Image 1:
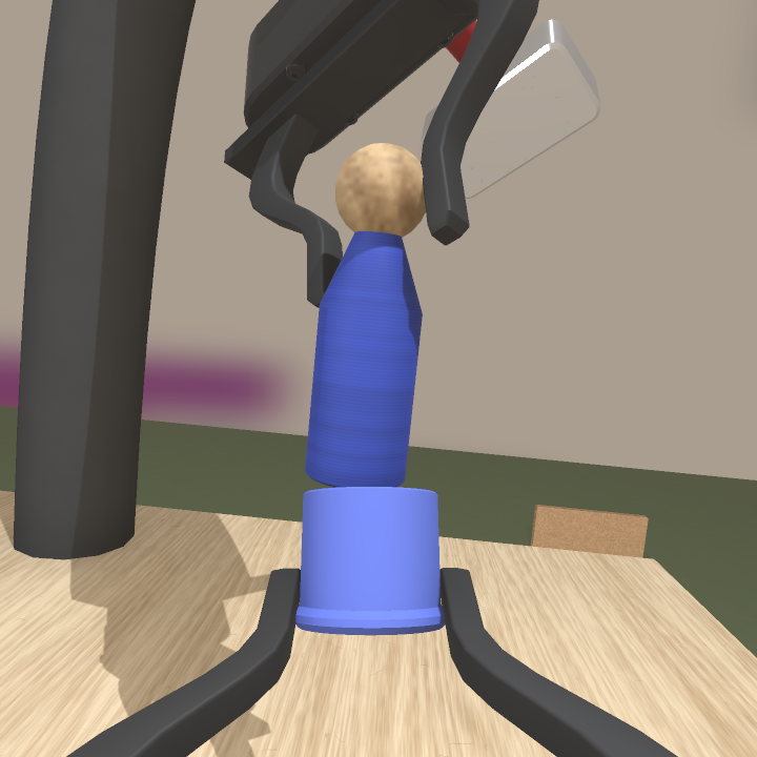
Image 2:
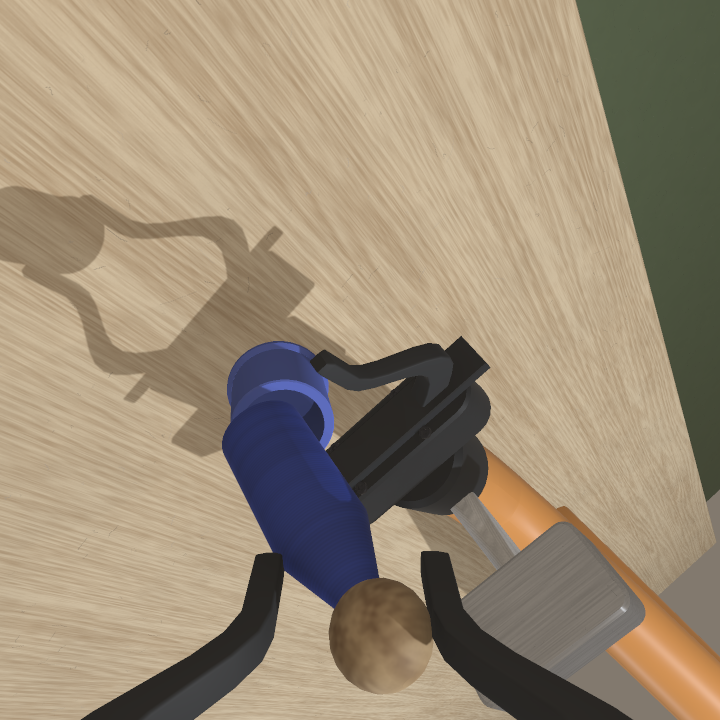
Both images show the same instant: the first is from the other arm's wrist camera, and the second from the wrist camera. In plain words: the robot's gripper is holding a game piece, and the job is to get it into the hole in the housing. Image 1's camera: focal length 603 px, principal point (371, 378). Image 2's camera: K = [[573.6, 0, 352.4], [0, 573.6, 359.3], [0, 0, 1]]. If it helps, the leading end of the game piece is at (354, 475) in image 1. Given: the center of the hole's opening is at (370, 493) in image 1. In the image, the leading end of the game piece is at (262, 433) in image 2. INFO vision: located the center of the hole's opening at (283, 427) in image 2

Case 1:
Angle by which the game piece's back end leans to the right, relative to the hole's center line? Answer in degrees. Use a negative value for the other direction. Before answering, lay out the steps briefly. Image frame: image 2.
Leading end at (262, 433)
50 mm back along its center line: (353, 587)
If it were straight, that would be at (269, 570)
The difference has a component of 84.2 px to the right
At about 5.19 px/mm, that's 84.2 / 5.19 = 16.2 mm
Its back end leans asin(16.2 / 50) = 19° that way, so its leading end points to the left
Answer: 19

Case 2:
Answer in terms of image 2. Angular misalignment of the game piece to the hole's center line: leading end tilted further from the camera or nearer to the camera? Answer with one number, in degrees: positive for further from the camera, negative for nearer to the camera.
-14

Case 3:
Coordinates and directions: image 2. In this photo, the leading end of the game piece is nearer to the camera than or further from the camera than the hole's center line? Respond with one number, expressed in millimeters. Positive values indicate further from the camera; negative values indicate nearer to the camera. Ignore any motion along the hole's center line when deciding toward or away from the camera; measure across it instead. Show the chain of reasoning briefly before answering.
Image 2: leading end at (262, 433), hole at (283, 427)
Image 1: leading end at (354, 475), hole at (370, 493)
Let g be the gap along the axis, d the offset away from image 2's camera, and s the offset to the right in image 2
s ≈ -5.7 mm
In image 2 it looks 0.9 mm out along the axis: 0.5 g + 0.87 d + 0.03 s = 0.9
In image 1 it looks 3.8 mm out along the axis: 1.0 g + 0.07 d + 0.06 s = 3.8
Solving: g = 4.2 mm, d = -1.2 mm
Answer: -1.2
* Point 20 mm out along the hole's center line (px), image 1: (370, 401)
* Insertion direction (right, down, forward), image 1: [0.00, 0.96, -0.28]
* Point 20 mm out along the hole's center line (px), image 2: (288, 468)
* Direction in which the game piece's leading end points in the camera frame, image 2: [-0.48, -0.53, 0.70]
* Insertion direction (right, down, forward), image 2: [-0.17, -0.39, 0.90]
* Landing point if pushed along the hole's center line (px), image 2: (261, 425)
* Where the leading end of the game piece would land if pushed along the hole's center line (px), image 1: (354, 495)

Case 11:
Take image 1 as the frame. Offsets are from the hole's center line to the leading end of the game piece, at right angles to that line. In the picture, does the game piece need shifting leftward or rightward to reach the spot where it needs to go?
It needs shifting rightward.

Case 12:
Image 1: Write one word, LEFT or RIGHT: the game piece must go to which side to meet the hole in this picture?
RIGHT
